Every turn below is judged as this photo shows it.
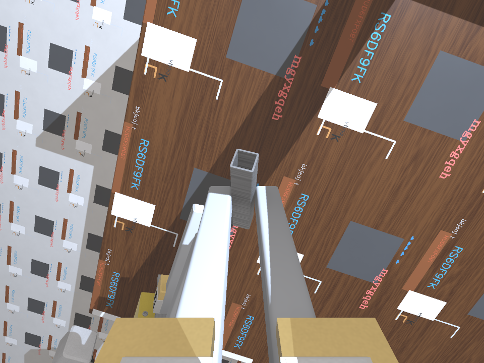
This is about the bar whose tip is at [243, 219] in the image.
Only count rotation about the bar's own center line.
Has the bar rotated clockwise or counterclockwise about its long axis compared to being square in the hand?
clockwise
